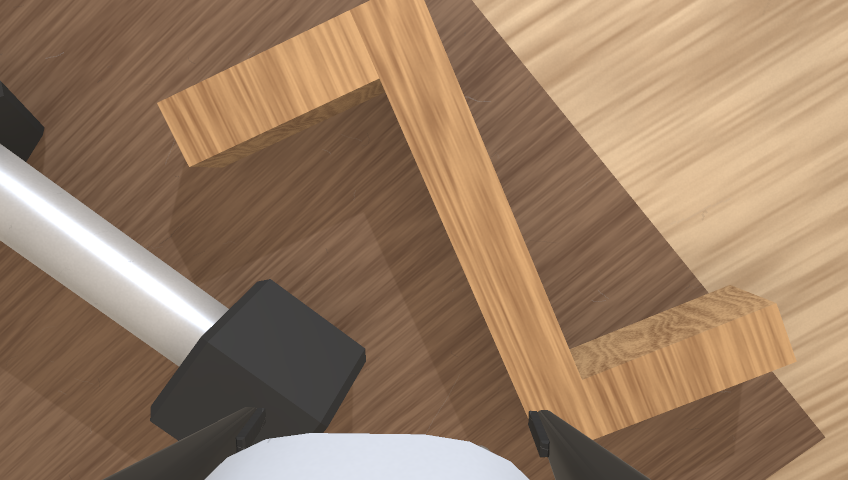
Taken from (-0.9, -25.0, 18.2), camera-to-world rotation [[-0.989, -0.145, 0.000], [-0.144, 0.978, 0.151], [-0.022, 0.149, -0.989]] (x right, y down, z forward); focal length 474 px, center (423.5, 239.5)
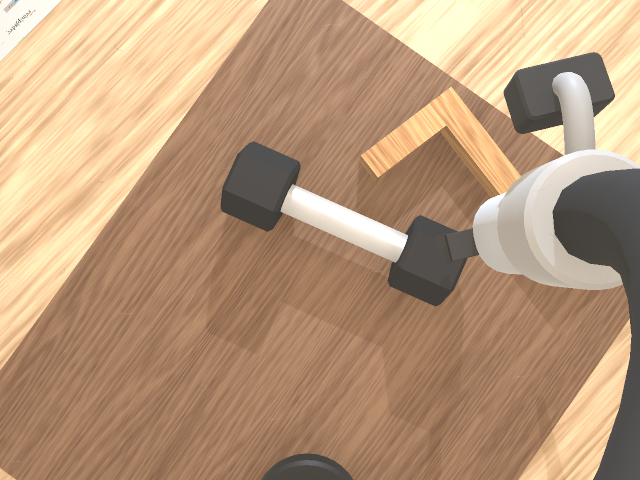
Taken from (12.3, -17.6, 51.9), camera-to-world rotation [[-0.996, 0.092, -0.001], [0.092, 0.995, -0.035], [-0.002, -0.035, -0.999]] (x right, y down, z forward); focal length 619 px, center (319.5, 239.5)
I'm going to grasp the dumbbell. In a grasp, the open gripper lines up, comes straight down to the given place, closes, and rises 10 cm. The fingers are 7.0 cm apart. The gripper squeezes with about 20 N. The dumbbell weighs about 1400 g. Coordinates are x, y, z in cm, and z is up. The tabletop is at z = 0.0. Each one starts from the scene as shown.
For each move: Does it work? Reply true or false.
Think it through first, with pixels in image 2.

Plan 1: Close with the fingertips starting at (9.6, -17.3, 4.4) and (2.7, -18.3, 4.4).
Open fingertips: (355, 262) and (444, 240)
Their height above the table: 4.4 cm
Way in: a finger hits the dumbbell at (447, 242).
Answer: false

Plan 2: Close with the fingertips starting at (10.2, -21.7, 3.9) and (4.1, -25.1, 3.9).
Open fingertips: (342, 205) and (416, 155)
Their height above the table: 3.9 cm
Way in: clear.
Between the pads: nothing. They close 0.8 cm short of it.
Answer: false
